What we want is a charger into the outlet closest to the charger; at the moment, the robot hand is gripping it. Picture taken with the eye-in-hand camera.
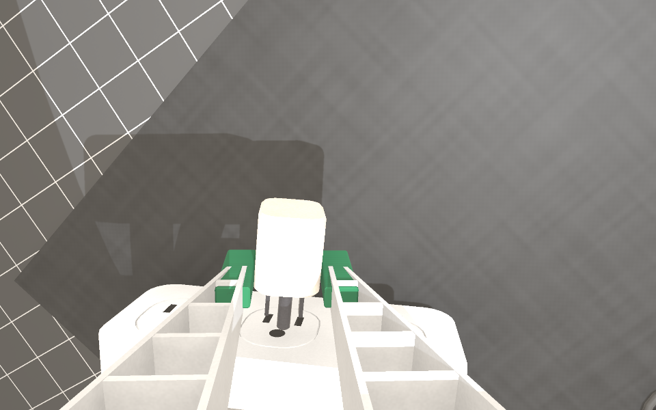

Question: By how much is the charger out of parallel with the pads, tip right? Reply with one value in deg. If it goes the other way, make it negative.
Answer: -4

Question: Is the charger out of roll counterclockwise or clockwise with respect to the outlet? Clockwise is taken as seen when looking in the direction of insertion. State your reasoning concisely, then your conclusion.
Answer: Across its tip, its midline runs from (264, 318) to (302, 320)
Matched to the outlet, that would run from (264, 316) to (302, 322)
So it's rolled about 12° counterclockwise
Answer: counterclockwise

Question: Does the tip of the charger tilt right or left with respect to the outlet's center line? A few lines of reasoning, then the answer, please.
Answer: Tip at (283, 319)
30 mm back along its center line: (289, 242)
If it were straight, that would be at (285, 242)
The difference has a component of 4.4 px right
At about 2.83 px/mm, that's 4.4 / 2.83 = 1.6 mm
Its tail end leans asin(1.6 / 30) = 3° that way, so its tip points left
Answer: left

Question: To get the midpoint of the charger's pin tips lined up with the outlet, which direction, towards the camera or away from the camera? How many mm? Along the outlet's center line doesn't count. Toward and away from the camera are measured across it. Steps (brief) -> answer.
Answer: Tip at (283, 319), outlet at (280, 325)
Gap along the axis ≈ 6.3 mm
Pushed straight in, it lands at (283, 335)
Its miss has a component of 9.5 px towards the camera
Scale that way ≈ 1.28 px/mm
Offset = 9.5 / 1.28 = 7.4 mm
Answer: away, 7.4 mm

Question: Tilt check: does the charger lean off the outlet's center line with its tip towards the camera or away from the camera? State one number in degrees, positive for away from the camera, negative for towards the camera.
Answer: 0

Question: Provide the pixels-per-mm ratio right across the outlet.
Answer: 2.6

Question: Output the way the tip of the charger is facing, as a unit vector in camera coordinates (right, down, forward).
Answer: [-0.10, 0.97, 0.22]

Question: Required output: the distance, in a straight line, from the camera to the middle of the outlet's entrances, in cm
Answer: 18.7 cm
